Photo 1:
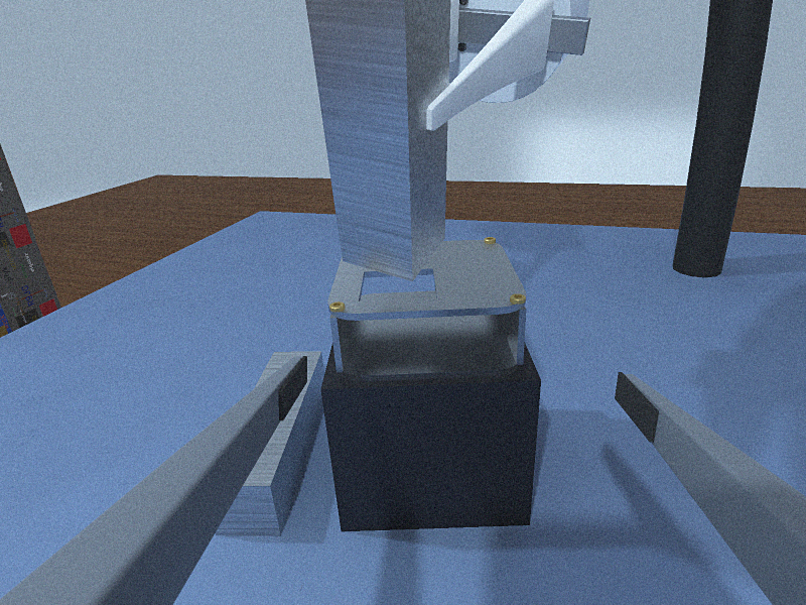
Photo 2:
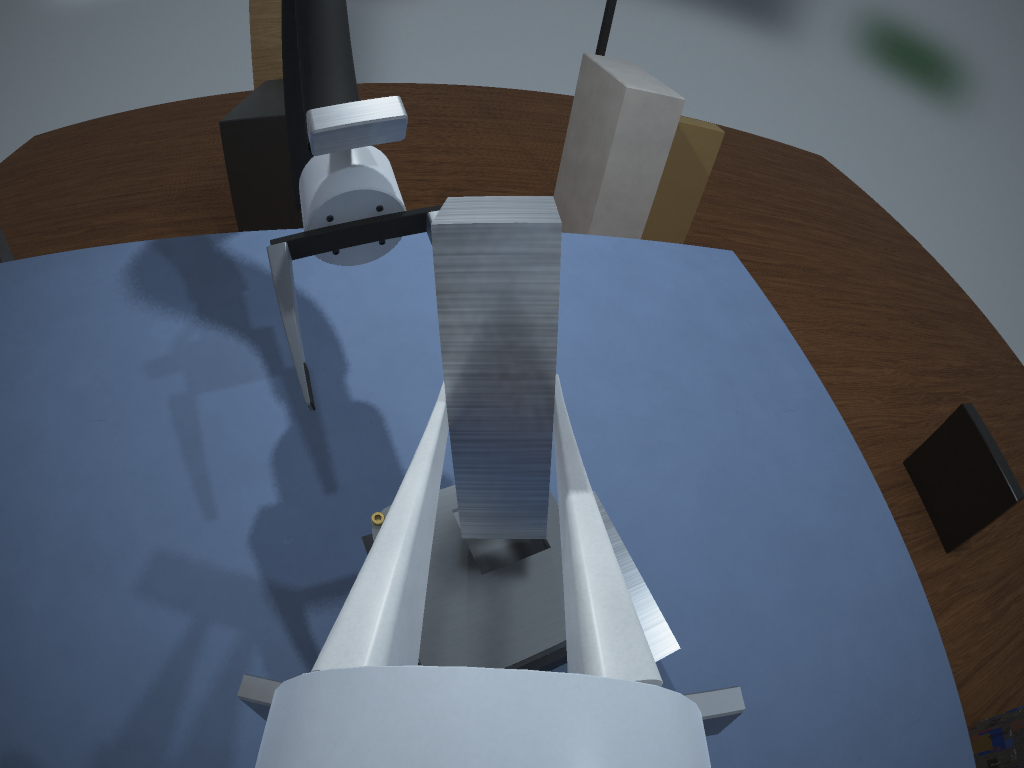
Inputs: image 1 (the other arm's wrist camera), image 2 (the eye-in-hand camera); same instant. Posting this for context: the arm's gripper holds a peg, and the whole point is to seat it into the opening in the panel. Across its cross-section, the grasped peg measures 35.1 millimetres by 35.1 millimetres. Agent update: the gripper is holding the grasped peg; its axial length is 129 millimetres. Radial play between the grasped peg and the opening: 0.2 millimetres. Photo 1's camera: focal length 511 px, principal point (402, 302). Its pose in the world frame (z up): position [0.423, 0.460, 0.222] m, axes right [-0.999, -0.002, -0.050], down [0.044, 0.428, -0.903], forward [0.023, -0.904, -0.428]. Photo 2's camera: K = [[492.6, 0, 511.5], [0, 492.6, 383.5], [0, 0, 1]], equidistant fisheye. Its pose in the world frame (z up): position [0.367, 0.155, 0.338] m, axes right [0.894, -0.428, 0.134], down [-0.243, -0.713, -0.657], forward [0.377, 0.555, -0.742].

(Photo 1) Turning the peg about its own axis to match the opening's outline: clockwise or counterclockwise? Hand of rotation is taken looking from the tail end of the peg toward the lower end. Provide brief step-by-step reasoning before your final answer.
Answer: Across its lower end, its midline runs from (361, 240) to (429, 258)
Matched to the opening, that would run from (356, 250) to (432, 248)
So it's rolled about 27° clockwise
=> counterclockwise
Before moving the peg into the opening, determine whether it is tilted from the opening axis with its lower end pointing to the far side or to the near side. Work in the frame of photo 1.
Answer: far side
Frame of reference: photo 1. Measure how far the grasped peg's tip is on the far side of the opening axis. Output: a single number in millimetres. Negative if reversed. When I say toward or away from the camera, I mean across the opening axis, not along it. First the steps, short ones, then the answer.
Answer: Photo 1: lower end at (394, 249), opening at (398, 283)
Photo 2: lower end at (504, 508), opening at (500, 529)
Let g be the gap along the axis, d the offset away from photo 1's camera, and s the offset to the right in photo 1
s ≈ -0.6 mm
In photo 1 it looks 15.9 mm out along the axis: 0.92 g + 0.39 d = 15.9
In photo 2 it looks 9.5 mm out along the axis: 0.43 g - 0.68 d - 0.59 s = 9.5
Solving: g = 18.1 mm, d = -2.0 mm
=> -2.0
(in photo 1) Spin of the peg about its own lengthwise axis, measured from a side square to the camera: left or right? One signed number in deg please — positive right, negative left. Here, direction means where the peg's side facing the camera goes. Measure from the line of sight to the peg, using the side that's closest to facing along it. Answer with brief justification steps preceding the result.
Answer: Across its lower end, its midline runs from (361, 240) to (429, 258)
Square to the camera, that would run from (356, 251) to (432, 247)
So it's rolled about 29° left
=> -29
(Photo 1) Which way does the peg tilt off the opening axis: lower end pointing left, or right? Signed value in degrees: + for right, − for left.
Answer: 0
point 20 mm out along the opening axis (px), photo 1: (395, 244)
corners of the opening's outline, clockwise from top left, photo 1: (363, 271), (433, 268), (437, 297), (358, 301)
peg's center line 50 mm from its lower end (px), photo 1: (389, 147)
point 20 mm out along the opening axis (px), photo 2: (506, 510)
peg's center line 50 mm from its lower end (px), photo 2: (502, 419)
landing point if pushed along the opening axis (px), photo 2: (500, 525)
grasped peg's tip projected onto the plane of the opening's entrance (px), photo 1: (397, 285)
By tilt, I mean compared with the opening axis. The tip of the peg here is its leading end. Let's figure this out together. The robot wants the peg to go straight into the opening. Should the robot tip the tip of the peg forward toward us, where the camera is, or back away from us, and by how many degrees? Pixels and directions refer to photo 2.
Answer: Back away from us, 13 degrees.
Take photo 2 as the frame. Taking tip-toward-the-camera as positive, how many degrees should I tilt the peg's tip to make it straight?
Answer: -13 degrees
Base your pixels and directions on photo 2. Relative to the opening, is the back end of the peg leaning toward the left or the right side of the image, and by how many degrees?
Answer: Toward the left side, 11 degrees
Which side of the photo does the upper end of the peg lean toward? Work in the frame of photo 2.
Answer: The left.
